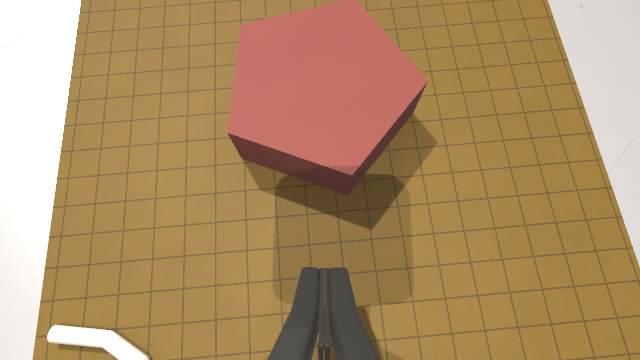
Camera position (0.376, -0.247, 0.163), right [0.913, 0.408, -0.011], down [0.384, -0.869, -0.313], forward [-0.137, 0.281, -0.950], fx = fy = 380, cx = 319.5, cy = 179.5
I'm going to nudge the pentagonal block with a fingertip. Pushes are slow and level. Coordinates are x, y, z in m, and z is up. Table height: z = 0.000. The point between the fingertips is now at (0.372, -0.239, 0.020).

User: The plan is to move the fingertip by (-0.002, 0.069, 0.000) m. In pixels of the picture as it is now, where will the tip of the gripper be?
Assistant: (387, 121)

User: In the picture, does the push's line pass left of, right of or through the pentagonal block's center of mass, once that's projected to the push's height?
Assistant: Right of it

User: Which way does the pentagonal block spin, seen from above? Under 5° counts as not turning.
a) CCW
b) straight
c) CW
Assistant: a
